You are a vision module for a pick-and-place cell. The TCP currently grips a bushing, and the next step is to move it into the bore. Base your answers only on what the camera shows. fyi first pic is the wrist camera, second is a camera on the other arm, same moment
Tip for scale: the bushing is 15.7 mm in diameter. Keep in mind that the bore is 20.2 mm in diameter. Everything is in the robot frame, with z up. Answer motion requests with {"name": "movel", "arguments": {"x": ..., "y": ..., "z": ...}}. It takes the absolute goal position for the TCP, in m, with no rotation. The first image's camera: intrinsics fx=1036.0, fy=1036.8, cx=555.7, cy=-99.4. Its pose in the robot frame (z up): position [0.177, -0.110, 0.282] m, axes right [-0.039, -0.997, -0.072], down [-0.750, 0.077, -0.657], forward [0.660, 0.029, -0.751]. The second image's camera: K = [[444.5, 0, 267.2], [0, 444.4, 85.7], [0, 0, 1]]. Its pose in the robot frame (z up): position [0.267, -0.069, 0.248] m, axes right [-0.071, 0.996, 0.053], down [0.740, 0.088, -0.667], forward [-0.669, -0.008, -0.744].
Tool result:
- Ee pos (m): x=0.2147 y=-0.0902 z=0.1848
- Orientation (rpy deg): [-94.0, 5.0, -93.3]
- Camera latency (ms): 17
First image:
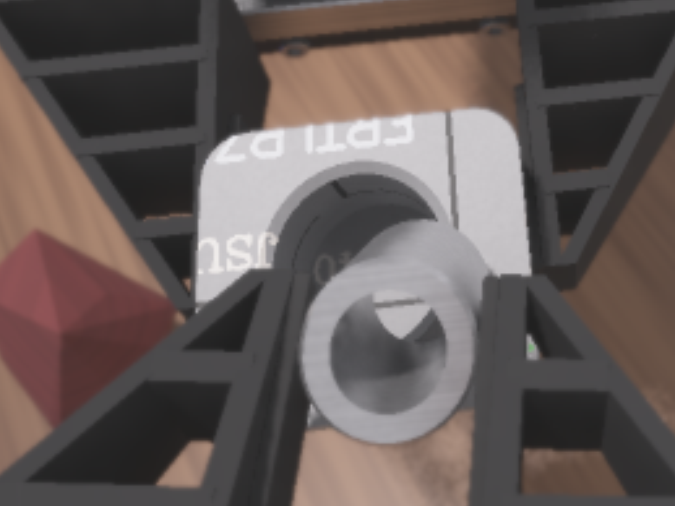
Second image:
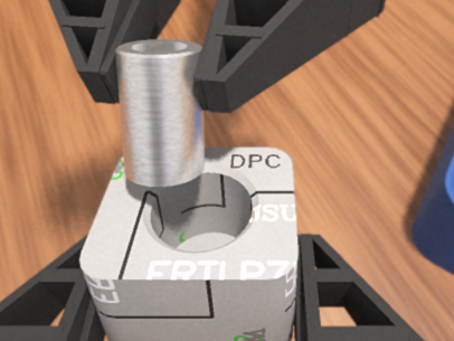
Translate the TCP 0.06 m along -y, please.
{"name": "movel", "arguments": {"x": 0.2147, "y": -0.1502, "z": 0.1848}}
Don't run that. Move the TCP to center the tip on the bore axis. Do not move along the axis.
{"name": "movel", "arguments": {"x": 0.2191, "y": -0.0824, "z": 0.1865}}
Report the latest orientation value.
[-94.0, 5.0, -93.3]
